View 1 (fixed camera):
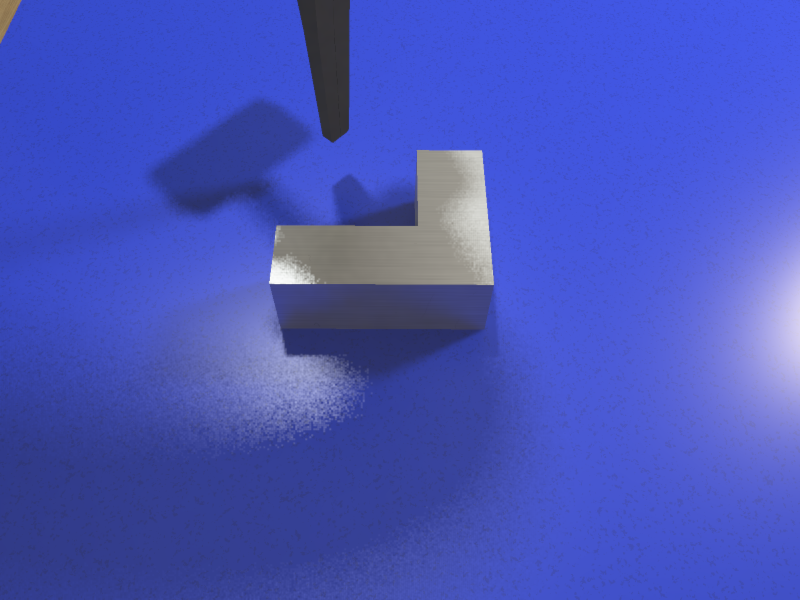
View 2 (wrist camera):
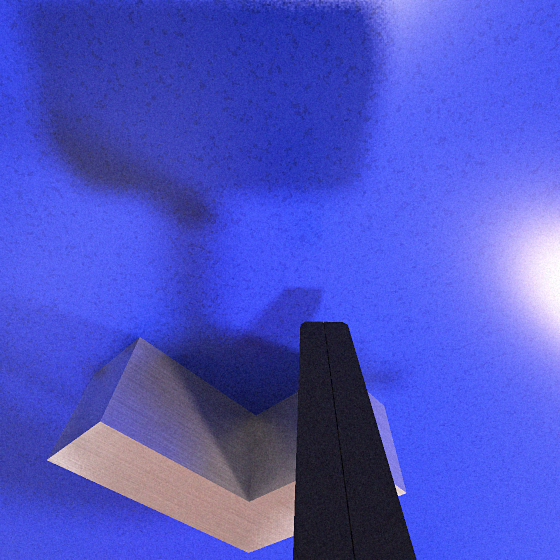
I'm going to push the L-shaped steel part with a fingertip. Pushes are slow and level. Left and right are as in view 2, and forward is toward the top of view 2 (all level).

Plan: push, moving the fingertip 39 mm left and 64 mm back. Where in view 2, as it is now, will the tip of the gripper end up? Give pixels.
(191, 473)

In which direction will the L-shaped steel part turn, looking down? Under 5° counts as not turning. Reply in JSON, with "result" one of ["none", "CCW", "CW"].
{"result": "CCW"}
